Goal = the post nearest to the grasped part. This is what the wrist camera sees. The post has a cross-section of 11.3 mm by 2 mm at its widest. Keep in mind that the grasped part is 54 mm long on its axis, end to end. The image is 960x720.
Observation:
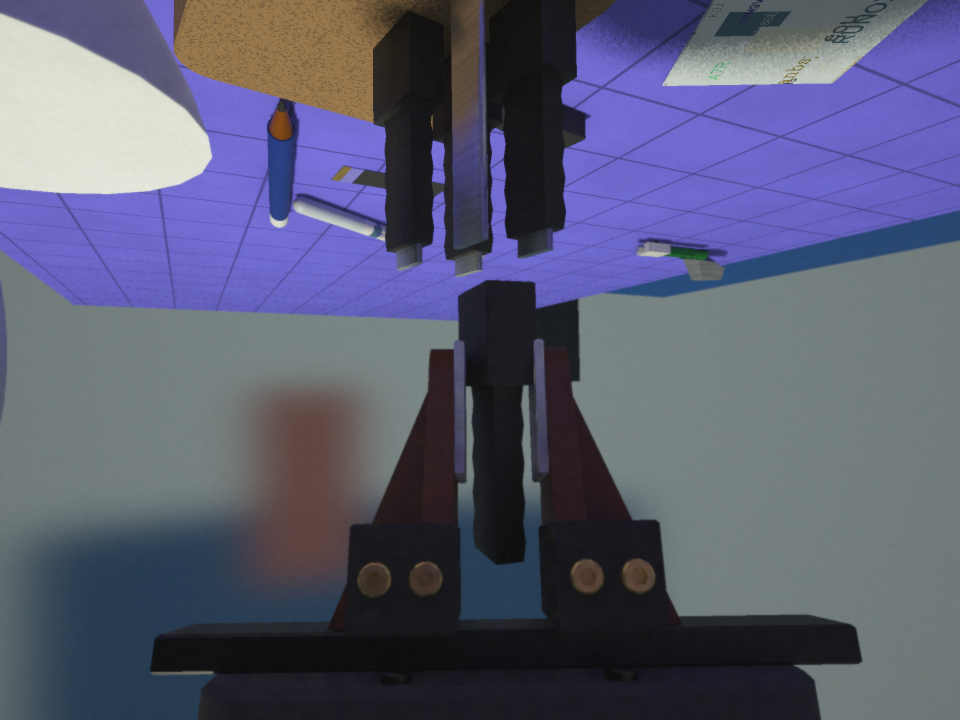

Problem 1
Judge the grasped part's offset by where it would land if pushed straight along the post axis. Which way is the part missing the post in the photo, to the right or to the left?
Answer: It's missing it to the right.

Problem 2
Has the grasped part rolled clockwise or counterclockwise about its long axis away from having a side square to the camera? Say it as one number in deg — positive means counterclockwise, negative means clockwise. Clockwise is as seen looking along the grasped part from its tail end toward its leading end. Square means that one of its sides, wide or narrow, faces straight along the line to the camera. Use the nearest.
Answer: -20

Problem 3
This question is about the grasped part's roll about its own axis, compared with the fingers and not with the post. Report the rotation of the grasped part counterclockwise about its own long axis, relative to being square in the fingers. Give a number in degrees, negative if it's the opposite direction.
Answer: -18

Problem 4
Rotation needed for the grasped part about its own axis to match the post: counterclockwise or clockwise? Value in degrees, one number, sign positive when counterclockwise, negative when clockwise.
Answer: -17

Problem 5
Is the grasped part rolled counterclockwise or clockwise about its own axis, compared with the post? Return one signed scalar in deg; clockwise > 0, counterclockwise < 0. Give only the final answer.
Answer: -17

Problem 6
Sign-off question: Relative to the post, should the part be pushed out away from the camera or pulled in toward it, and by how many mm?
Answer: Out away from the camera, 2.2 mm

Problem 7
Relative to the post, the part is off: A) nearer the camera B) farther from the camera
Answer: A

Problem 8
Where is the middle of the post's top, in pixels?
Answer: (470, 243)

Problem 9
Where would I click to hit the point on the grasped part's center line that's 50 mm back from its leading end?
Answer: (498, 536)

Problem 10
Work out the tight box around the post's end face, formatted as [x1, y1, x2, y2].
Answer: [452, 237, 490, 249]

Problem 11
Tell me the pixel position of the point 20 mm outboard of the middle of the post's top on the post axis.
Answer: (471, 339)

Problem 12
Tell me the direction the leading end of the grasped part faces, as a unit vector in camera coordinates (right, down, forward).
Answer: [-0.01, -1.00, 0.04]

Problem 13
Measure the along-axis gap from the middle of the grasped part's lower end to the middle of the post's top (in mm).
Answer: 10.0 mm

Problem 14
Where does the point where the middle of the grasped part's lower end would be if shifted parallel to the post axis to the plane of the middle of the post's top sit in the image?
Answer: (493, 240)

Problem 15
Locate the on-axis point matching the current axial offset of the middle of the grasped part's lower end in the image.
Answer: (471, 291)
